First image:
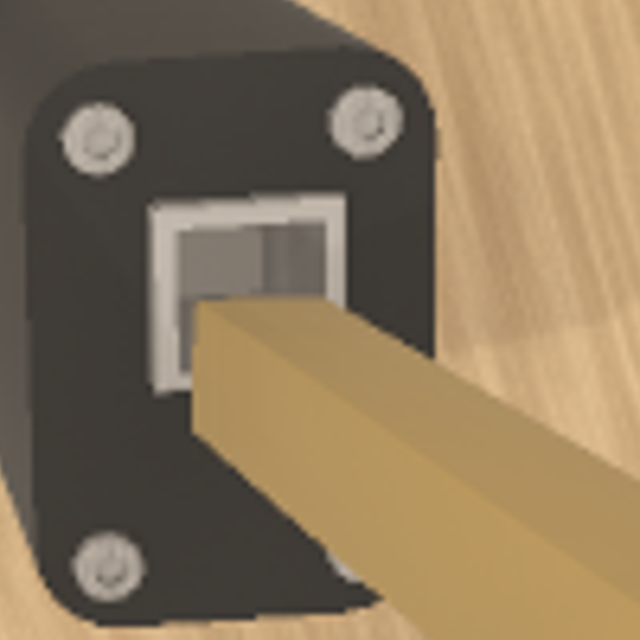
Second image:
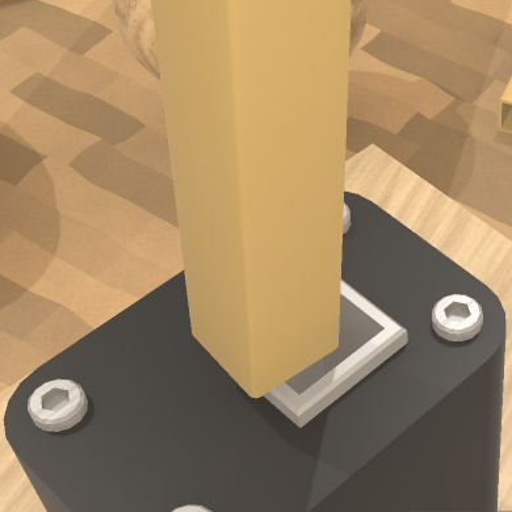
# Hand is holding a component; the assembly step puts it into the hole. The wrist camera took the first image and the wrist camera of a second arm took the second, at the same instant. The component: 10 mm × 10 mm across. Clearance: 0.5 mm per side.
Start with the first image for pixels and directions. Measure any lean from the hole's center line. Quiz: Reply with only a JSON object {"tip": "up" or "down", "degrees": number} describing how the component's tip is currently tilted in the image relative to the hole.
{"tip": "down", "degrees": 4}

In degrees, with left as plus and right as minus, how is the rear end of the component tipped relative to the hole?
-4°

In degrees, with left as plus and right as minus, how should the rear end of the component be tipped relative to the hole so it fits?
+4°

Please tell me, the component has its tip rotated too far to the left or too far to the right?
Too far to the left.

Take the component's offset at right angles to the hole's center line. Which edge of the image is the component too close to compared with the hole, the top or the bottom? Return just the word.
bottom

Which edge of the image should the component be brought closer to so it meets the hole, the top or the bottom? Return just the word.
top

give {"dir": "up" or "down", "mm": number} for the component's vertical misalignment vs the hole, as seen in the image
{"dir": "down", "mm": 4.4}

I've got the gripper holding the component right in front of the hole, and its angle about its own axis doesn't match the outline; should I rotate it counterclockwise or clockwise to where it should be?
Rotate it 3° counterclockwise.
